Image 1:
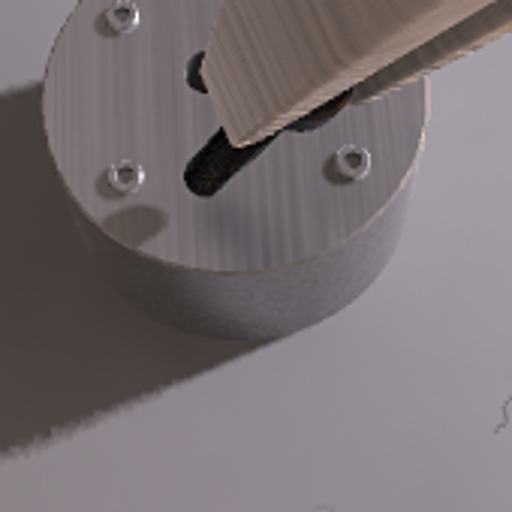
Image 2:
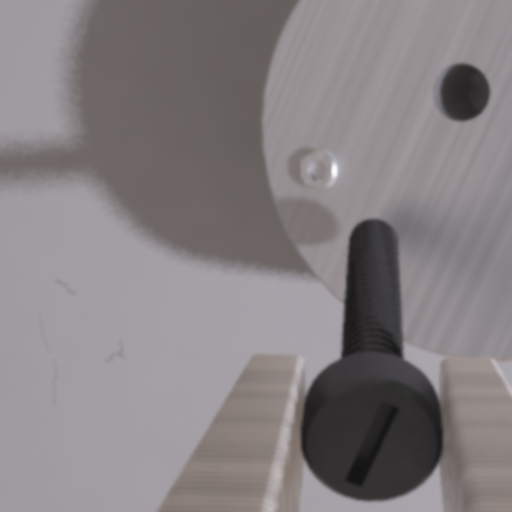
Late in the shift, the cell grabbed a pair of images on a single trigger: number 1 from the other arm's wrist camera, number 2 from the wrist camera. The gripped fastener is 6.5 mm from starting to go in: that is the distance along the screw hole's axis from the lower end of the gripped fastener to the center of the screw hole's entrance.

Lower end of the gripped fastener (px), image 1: [203, 177]
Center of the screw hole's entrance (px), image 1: [208, 71]
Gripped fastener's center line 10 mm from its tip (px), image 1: [225, 155]
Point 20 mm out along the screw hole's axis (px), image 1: [200, 2]
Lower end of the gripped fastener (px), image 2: [373, 240]
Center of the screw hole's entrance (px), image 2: [461, 92]
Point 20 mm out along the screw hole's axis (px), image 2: [425, 93]
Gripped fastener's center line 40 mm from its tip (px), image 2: [371, 441]
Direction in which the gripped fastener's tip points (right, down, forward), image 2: [0.03, -0.26, 0.96]
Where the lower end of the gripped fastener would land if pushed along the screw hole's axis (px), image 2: [387, 232]
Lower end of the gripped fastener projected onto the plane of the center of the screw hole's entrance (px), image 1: [206, 196]
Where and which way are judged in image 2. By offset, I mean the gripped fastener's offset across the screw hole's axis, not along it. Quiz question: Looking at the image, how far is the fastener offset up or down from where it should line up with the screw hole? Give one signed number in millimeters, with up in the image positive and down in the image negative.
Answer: -18 mm
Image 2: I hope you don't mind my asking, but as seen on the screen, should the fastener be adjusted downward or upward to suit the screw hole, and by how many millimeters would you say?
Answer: Upward, 18 mm
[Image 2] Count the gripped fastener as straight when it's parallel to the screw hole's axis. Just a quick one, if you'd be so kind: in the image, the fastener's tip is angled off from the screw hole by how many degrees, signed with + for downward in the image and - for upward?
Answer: -14°
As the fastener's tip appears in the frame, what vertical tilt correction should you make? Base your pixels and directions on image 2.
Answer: Tip tilted down
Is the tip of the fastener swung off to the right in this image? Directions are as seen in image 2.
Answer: No.
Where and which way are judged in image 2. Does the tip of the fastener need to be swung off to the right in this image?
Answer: Yes.
